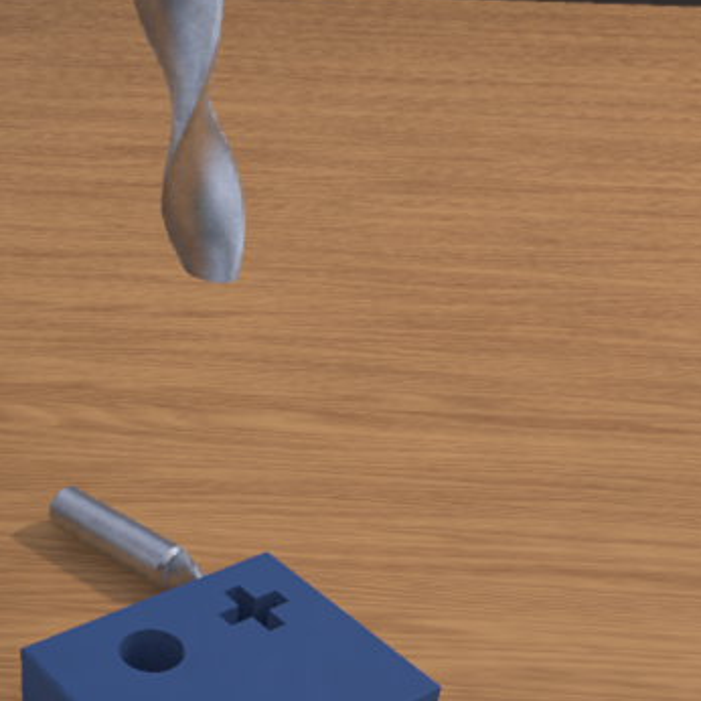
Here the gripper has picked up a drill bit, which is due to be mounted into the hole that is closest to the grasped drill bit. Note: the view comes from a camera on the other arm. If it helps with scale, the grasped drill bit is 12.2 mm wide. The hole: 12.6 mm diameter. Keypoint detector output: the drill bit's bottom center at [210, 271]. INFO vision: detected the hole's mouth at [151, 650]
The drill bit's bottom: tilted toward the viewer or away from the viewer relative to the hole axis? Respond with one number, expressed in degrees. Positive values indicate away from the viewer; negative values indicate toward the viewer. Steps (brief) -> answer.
If it were straight, the drill bit would be seen about 67° from end-on
It's seen about 69° from end-on
Its rear end leans 69 - 67 = 2° away from the viewer, so its bottom points toward the viewer
Answer: -2
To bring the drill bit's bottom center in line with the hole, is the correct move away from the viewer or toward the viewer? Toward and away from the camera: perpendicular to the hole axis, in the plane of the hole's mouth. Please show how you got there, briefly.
Bottom at [210, 271], hole at [151, 650]
Gap along the axis ≈ 73.3 mm
Pushed straight in, it lands at [180, 641]
Its miss has a component of 11.2 px away from the viewer
Scale that way ≈ 3.39 px/mm
Offset = 11.2 / 3.39 = 3.3 mm
Answer: Toward
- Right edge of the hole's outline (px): [185, 652]
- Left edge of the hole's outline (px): [118, 648]
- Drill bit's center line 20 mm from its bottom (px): [194, 137]
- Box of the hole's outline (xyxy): [118, 629, 185, 672]
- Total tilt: 11°
